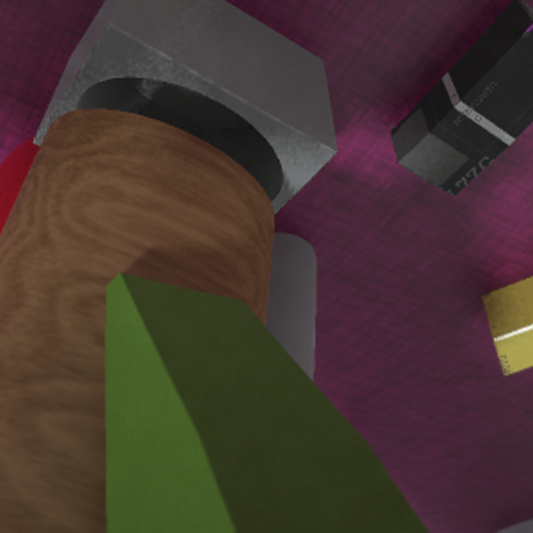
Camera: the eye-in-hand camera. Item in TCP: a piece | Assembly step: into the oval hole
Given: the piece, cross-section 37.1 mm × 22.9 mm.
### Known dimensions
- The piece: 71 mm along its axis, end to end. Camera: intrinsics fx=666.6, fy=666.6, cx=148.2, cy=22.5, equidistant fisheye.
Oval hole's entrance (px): (181,150)
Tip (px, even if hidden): (163,179)
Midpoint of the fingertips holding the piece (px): (116,342)
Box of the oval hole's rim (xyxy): [77, 77, 283, 213]
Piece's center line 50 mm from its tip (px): (76,513)
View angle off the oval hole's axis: 40°
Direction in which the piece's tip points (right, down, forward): [0.19, -0.54, 0.82]
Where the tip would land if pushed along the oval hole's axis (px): (171,134)
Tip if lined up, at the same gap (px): (174,196)

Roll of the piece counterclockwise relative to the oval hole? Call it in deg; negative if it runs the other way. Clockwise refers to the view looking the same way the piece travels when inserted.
0

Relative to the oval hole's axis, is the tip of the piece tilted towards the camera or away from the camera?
Towards

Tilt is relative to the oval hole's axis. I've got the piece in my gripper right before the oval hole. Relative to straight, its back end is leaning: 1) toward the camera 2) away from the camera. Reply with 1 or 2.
2

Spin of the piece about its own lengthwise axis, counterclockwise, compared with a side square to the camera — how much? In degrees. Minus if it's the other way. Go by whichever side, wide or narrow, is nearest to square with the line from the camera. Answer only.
-21

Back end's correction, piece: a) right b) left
a

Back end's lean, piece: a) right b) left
b

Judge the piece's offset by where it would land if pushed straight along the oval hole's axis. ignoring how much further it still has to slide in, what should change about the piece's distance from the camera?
make it farther

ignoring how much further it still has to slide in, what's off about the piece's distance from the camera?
it's too close
